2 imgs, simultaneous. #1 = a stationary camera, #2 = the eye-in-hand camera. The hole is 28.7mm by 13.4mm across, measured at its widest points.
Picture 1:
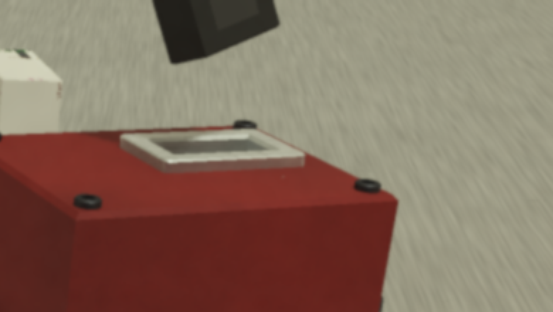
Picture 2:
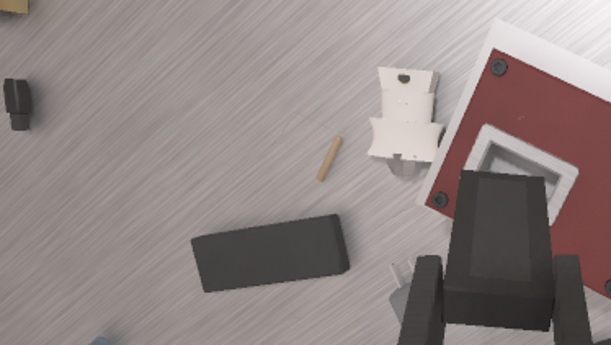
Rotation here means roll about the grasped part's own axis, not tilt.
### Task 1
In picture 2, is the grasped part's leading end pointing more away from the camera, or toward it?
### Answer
away
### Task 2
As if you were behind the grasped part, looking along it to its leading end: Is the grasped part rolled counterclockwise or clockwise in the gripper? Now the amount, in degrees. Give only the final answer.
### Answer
clockwise, 7.0 deg
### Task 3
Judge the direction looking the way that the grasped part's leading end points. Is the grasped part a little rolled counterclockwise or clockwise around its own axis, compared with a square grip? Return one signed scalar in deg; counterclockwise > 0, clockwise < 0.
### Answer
-7.0
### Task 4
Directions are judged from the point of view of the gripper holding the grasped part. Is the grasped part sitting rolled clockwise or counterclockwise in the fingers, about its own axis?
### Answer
clockwise
